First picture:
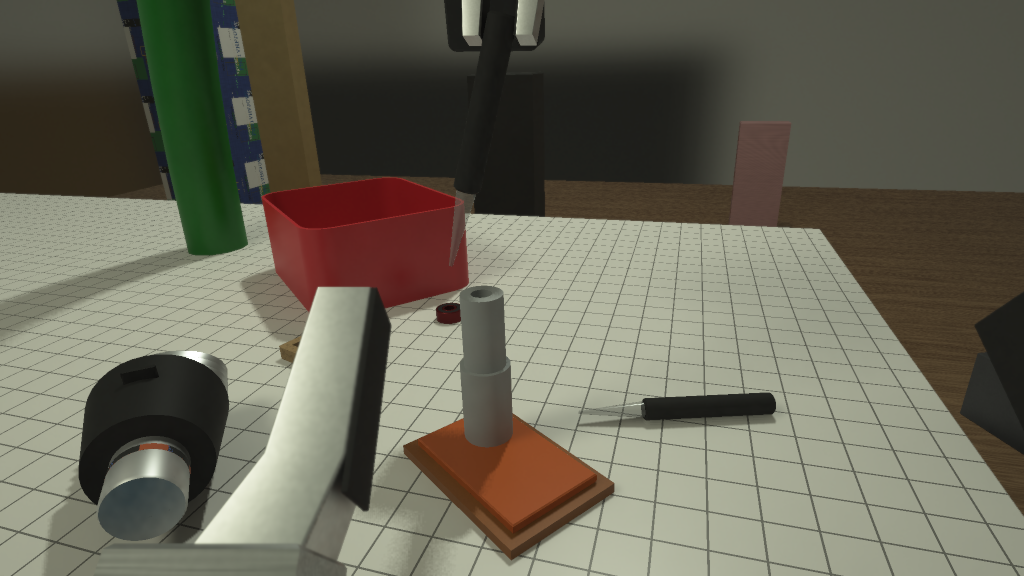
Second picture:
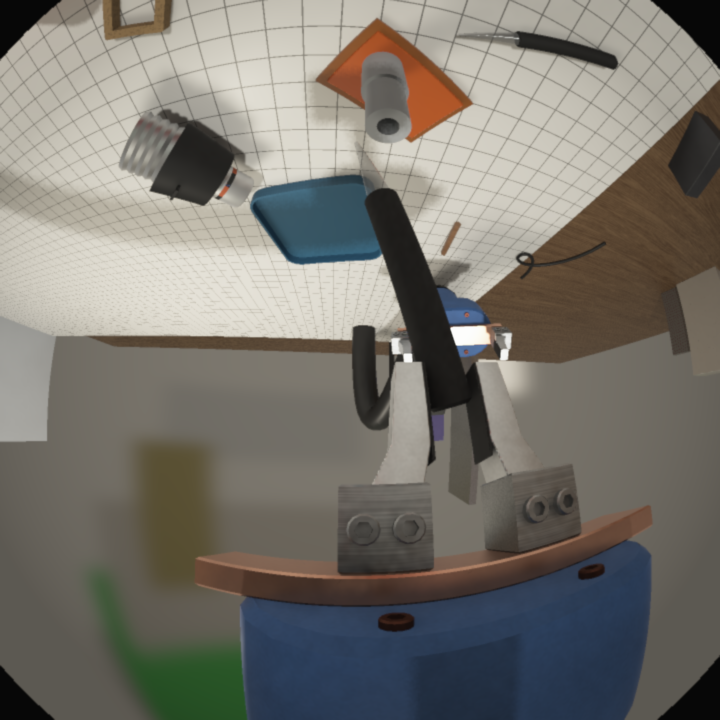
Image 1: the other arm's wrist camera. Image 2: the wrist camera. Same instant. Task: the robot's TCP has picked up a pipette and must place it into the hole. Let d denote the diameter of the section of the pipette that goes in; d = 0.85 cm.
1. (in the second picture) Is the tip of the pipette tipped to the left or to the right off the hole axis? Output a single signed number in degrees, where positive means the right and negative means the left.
-15
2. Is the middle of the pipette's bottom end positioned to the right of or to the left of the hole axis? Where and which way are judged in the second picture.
Left
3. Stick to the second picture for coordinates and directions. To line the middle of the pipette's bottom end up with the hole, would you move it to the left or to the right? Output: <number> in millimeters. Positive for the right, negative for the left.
12.9
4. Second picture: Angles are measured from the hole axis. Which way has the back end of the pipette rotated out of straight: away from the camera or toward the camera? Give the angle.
Toward the camera, 2°
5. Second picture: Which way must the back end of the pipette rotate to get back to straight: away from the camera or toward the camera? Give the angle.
Away from the camera, 2°
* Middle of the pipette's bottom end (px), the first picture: [450, 265]
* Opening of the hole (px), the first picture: [481, 293]
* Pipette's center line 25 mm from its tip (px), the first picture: [462, 211]
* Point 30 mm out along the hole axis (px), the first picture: [477, 227]
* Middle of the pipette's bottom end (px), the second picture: [356, 142]
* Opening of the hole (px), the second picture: [388, 126]
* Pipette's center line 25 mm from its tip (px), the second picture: [373, 181]
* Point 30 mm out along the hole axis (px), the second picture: [391, 170]
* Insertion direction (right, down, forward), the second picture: [0.02, -0.98, 0.17]
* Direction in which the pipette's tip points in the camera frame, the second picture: [-0.23, -0.95, 0.21]
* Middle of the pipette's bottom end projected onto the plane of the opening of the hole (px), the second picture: [357, 126]
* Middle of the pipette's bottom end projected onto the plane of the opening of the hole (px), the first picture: [452, 292]
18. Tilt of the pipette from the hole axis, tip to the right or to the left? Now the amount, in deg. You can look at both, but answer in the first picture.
15 degrees left
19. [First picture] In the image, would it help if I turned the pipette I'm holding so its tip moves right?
Yes
